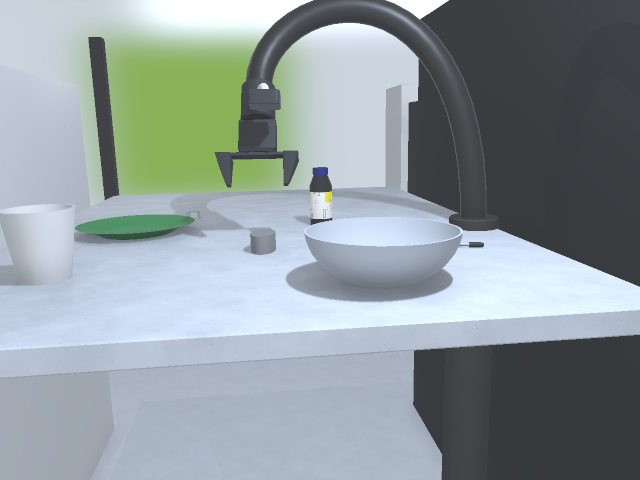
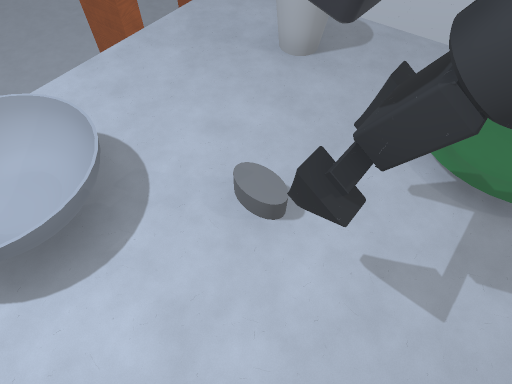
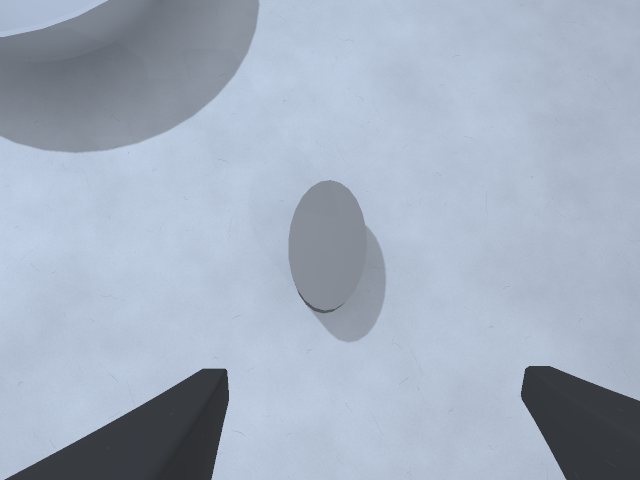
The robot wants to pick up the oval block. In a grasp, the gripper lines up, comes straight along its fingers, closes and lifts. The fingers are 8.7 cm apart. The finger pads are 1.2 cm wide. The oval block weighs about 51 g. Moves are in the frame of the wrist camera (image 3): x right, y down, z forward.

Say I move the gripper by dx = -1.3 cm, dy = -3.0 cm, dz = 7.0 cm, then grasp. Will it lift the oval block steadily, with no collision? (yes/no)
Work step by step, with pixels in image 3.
Open fingertips: (234, 264) and (419, 264)
Their height above the table: 3.6 cm
Way in: clear.
Between the pads: nothing. They close 0.5 cm short of it.
Answer: no

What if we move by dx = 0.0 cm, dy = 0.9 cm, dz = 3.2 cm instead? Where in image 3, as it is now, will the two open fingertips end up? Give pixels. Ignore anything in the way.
(248, 376) and (479, 374)

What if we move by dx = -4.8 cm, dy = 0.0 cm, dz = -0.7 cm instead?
(47, 392) and (362, 390)
